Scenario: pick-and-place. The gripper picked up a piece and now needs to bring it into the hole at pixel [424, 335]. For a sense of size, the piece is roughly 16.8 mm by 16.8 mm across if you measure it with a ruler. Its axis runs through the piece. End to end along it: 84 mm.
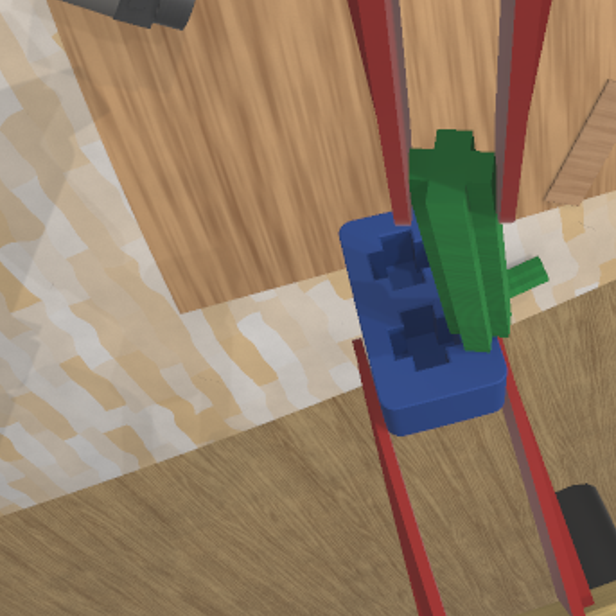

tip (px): (480, 323)
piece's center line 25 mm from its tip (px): (473, 288)
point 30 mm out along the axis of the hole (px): (417, 283)
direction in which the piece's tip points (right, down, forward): [0.09, 0.51, 0.85]
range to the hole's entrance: 23.4 cm
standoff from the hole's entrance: 0.0012 m
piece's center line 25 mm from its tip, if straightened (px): (481, 279)
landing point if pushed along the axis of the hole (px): (480, 325)
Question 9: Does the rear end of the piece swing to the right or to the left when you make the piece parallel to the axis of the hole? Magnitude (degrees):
5 deg right
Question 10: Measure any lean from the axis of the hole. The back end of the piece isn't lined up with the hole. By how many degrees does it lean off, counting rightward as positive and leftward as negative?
-5°
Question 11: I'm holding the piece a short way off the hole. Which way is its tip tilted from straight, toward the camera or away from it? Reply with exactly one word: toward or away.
away
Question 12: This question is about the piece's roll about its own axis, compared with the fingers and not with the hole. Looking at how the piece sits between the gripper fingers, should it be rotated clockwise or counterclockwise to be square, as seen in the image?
Counterclockwise
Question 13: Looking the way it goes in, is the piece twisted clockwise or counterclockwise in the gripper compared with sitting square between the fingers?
It's twisted clockwise in the gripper.
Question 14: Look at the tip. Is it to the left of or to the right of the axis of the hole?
right
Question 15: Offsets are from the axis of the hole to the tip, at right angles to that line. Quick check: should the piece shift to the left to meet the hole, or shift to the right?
It should shift to the left.
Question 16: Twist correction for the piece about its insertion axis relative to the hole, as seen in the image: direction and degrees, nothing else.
counterclockwise 23°
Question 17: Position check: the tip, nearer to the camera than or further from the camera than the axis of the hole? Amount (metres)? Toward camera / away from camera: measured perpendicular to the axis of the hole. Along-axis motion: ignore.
0.0023 m further
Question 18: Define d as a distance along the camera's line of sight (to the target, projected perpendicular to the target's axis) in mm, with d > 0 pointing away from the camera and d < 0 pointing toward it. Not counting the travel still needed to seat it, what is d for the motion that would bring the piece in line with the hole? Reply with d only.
-2.3
